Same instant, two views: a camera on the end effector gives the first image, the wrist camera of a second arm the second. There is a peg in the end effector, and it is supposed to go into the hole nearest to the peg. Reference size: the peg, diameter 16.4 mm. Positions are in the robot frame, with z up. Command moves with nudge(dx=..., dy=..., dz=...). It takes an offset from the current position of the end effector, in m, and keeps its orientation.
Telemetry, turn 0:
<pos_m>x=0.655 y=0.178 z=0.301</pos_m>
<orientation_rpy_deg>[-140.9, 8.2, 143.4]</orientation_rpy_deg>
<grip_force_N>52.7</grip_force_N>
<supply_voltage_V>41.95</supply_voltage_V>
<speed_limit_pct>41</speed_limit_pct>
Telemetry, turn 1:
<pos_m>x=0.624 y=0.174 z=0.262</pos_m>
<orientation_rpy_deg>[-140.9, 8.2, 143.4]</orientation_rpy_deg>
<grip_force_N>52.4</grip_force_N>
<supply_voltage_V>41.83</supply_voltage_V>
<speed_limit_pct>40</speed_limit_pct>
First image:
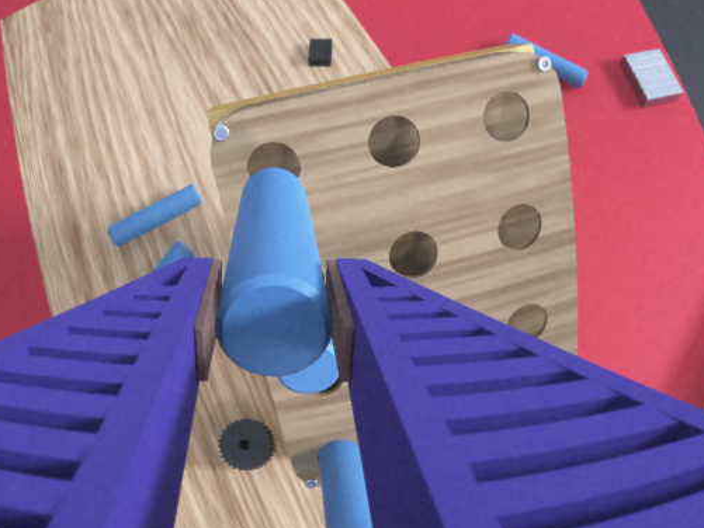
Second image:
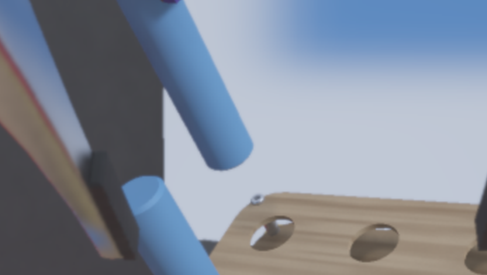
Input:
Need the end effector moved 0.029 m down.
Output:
nudge(dx=0.000, dy=0.000, dz=-0.029)
